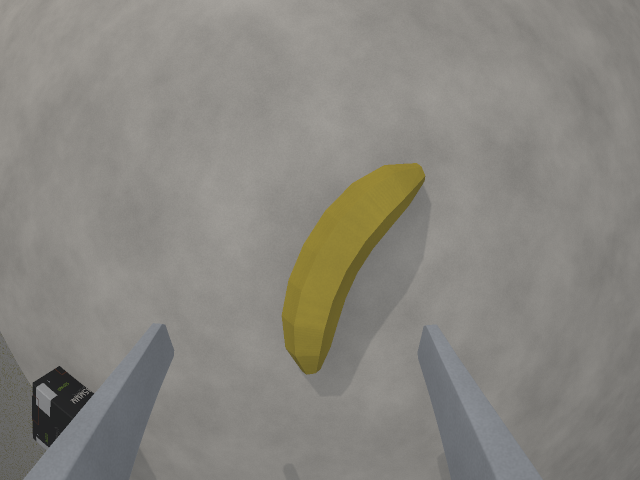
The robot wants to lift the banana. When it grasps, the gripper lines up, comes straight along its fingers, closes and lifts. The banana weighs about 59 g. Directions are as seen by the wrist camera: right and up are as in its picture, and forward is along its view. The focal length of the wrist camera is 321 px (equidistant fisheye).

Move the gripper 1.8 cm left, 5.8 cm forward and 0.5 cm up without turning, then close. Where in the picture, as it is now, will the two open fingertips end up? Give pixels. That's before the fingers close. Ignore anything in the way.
(185, 297) and (355, 299)

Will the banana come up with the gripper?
Yes
